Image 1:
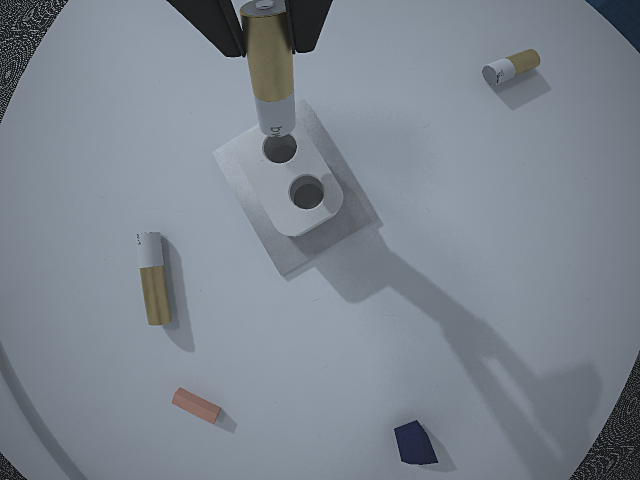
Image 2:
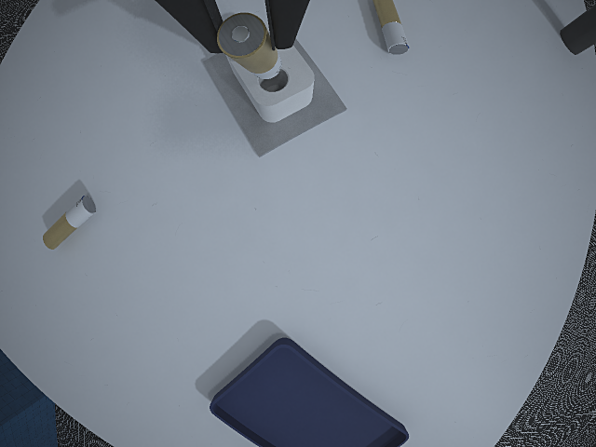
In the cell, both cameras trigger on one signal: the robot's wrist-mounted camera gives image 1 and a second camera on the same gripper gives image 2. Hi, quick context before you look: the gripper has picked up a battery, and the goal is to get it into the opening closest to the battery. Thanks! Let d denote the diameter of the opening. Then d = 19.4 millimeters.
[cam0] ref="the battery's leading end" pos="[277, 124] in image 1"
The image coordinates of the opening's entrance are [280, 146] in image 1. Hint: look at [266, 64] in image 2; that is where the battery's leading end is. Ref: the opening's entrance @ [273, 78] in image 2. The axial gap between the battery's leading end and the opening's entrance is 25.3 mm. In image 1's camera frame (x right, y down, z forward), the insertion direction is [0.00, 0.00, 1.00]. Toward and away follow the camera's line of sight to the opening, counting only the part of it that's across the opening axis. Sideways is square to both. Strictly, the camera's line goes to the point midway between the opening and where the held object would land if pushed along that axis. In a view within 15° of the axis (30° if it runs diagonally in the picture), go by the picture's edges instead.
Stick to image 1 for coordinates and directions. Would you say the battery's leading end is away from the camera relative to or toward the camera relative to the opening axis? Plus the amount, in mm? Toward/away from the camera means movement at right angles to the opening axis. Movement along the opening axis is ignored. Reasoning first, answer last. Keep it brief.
Image 1: lower end at [277, 124], opening at [280, 146]
Image 2: lower end at [266, 64], opening at [273, 78]
Let g be the gap along the axis, d the offset away from image 1's camera, and s the offset to the right in image 1
s ≈ 3.3 mm
In image 1 it looks 11.2 mm out along the axis: 0.32 g + 0.95 d - 0.03 s = 11.2
In image 2 it looks 9.1 mm out along the axis: 0.49 g - 0.85 d - 0.18 s = 9.1
Solving: g = 25.5 mm, d = 3.3 mm
Final answer: Away, 3.3 mm
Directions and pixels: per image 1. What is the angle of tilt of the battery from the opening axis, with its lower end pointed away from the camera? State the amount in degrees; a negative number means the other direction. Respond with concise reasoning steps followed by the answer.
Lower end at [277, 124]
50 mm back along its center line: [268, 39]
If it were straight, that would be at [259, 74]
The difference has a component of 34.6 px away from the camera
At about 2.08 px/mm, that's 34.6 / 2.08 = 16.6 mm
Its rear end leans asin(16.6 / 50) = 19° that way, so its lower end points toward the camera
Final answer: -19
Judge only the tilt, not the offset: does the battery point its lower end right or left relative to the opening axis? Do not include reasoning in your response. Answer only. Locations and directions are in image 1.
Left
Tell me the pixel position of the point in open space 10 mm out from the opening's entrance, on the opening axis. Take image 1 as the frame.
[277, 141]
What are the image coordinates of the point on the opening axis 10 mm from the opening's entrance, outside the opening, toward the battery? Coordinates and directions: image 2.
[271, 71]
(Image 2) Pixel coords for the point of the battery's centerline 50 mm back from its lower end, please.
[249, 44]
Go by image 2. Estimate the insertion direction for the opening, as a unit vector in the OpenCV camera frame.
[0.00, 0.00, 1.00]
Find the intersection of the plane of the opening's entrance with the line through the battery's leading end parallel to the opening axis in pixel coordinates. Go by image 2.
[270, 84]
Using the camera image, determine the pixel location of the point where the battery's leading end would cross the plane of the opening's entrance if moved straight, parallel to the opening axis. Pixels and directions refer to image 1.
[283, 140]
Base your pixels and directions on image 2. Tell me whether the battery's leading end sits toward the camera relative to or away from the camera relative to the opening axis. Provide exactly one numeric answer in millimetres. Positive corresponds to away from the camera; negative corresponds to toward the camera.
-3.8
